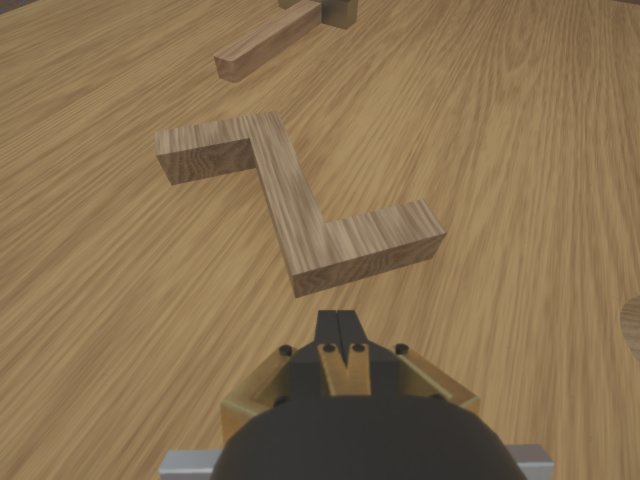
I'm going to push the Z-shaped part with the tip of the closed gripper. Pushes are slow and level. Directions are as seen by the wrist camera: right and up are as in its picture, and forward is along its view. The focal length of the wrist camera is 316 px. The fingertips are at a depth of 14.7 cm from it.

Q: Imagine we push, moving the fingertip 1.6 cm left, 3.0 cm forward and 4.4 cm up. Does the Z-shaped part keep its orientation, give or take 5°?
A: Yes.

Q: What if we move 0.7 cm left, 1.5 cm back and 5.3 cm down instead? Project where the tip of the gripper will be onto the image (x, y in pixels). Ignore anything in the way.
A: (320, 465)
